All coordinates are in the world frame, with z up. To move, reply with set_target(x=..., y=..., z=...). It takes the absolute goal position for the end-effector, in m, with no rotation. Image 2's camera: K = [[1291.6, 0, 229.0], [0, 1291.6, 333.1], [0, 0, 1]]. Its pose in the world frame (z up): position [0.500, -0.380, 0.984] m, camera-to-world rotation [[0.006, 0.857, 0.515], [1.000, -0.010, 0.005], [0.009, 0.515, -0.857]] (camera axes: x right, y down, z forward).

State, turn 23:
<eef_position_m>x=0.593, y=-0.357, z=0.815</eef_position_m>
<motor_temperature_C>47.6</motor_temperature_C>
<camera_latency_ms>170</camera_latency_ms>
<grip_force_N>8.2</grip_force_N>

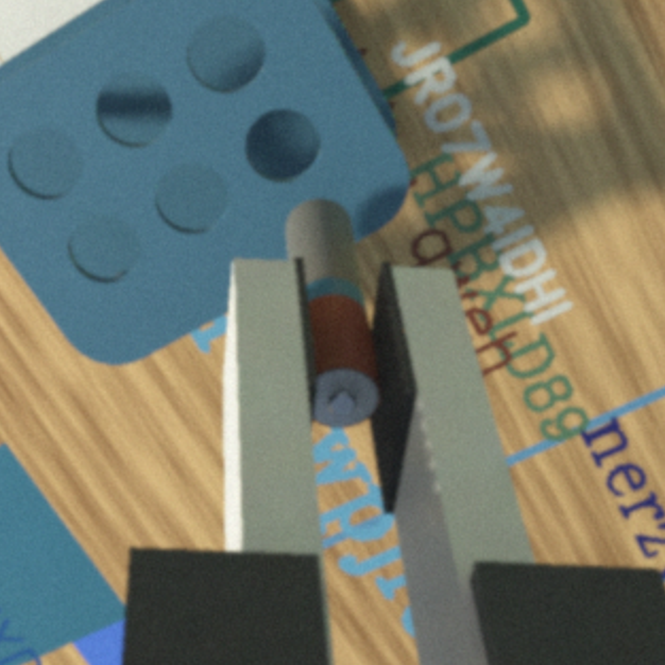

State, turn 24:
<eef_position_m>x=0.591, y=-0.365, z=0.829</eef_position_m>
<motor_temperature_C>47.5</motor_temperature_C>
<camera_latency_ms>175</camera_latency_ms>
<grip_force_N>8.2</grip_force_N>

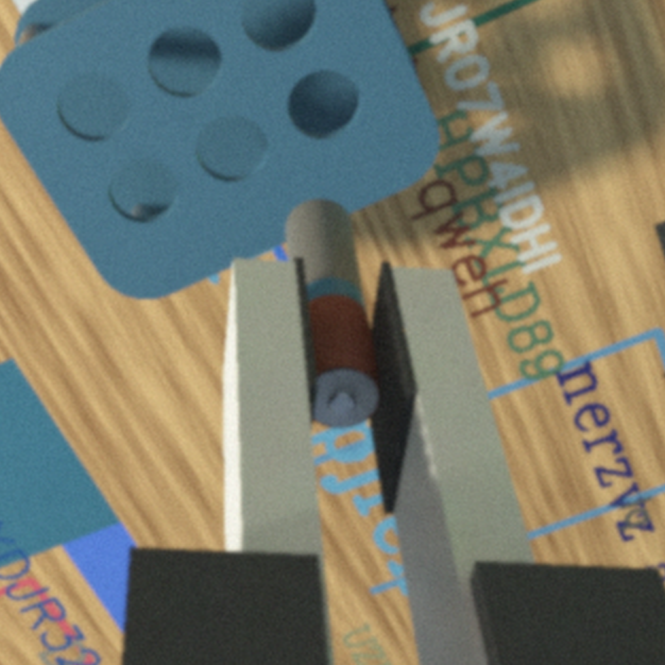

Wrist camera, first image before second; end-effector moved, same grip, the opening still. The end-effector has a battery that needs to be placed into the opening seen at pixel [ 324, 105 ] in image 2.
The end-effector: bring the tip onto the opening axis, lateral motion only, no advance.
set_target(x=0.578, y=-0.363, z=0.829)
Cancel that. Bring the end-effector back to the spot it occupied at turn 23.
set_target(x=0.593, y=-0.357, z=0.815)
